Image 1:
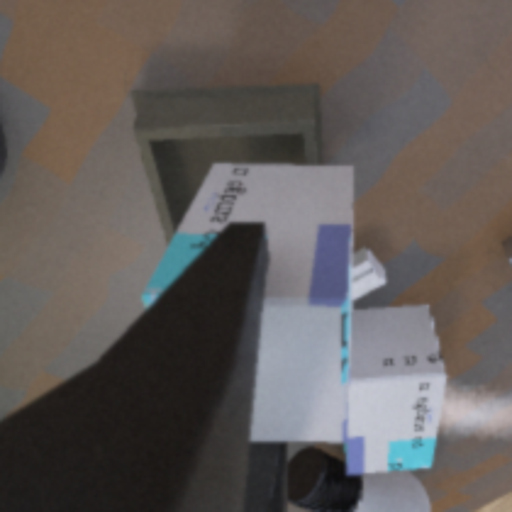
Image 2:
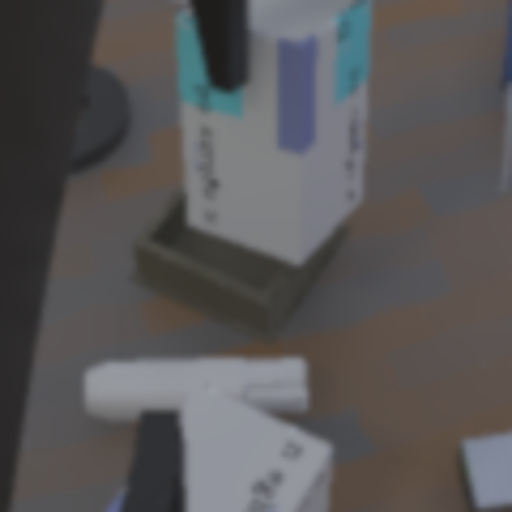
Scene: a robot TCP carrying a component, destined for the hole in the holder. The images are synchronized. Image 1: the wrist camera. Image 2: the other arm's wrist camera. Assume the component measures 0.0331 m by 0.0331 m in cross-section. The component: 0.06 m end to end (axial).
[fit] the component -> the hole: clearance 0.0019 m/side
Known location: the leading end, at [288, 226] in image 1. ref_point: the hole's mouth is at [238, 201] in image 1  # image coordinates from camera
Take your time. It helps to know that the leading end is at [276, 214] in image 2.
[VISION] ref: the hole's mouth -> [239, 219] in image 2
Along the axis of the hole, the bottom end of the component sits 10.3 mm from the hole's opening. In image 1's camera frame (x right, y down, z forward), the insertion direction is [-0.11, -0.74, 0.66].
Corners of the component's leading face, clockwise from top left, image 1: [219, 166], [349, 168], [349, 280], [233, 278]
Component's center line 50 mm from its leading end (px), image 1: [261, 345]
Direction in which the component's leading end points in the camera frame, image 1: [0.00, -0.60, 0.80]
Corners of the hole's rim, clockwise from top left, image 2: [218, 155], [329, 200], [263, 291], [146, 239]
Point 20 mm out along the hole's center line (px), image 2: [236, 168]
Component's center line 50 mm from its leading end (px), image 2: [276, 41]
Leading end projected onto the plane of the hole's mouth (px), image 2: [277, 240]
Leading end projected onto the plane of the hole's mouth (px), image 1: [287, 203]
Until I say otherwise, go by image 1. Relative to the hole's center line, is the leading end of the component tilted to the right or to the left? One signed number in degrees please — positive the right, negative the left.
7
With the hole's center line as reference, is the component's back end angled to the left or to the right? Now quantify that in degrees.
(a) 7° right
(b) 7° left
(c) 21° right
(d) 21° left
b
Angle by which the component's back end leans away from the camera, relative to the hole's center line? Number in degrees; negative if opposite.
-11
